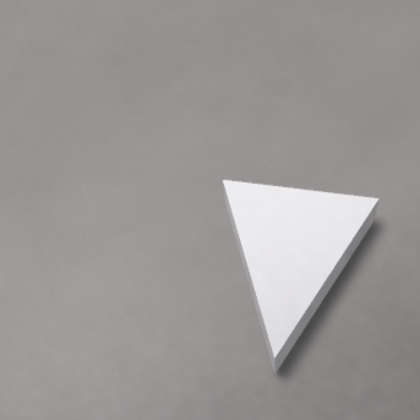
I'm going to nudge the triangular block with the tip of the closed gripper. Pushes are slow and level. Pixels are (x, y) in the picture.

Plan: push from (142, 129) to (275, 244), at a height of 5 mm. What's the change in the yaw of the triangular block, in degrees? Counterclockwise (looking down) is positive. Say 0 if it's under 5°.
0
